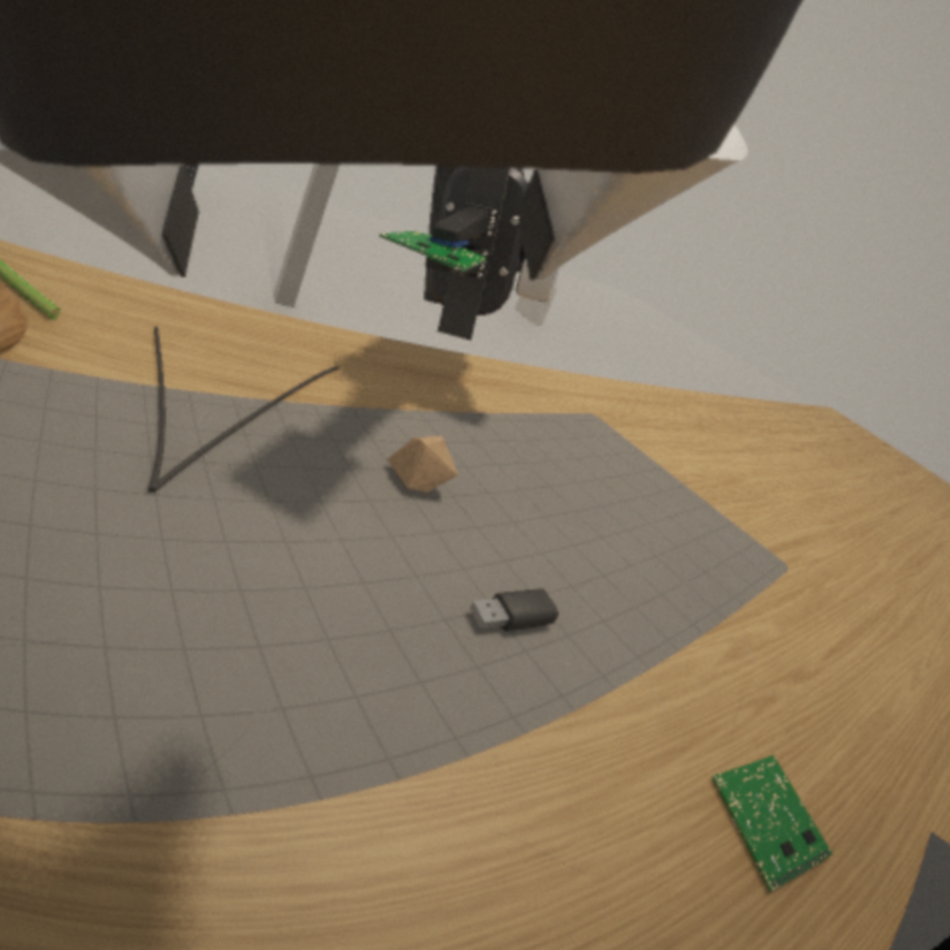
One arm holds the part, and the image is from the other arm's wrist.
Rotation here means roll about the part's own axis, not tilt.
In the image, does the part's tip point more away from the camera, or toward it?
toward

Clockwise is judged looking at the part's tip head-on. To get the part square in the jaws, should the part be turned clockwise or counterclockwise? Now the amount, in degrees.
counterclockwise, 8 deg

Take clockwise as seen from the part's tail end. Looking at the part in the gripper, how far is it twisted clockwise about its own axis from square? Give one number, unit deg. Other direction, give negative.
-8

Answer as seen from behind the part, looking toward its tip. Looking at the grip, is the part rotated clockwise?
no
